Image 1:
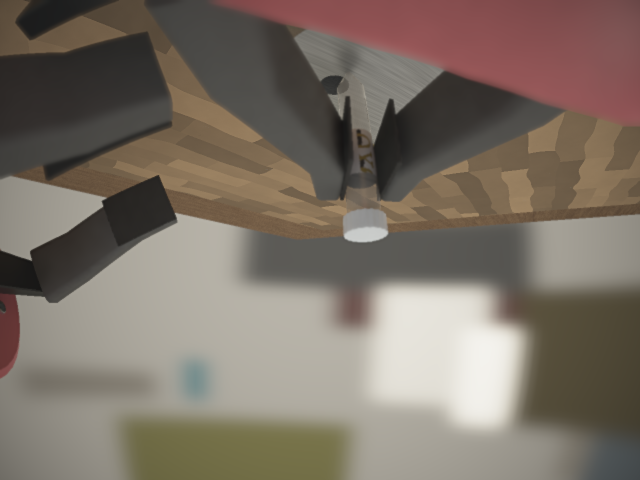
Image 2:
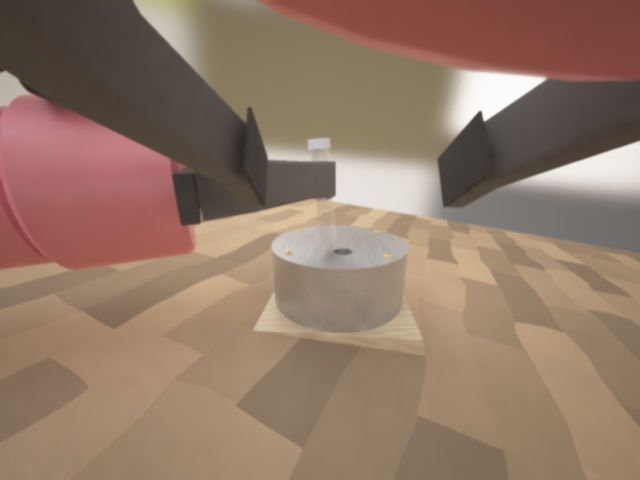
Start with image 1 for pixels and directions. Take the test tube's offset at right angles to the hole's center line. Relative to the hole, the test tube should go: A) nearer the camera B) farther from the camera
B
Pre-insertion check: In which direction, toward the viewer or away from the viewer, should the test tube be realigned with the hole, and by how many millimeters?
Away from the viewer, 7.2 mm
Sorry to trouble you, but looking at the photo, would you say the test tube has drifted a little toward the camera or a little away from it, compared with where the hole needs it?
toward
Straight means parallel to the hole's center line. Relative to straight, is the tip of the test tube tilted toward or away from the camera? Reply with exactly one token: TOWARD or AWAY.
AWAY
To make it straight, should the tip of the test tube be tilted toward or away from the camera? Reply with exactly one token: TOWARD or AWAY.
TOWARD
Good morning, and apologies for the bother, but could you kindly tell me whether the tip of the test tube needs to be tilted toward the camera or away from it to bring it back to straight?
Toward
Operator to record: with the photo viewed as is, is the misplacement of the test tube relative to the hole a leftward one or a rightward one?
Rightward
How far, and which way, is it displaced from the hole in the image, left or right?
6.6 mm right
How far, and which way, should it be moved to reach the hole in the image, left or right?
6.6 mm left
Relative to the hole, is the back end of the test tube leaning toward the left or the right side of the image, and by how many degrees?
Toward the right side, 2 degrees
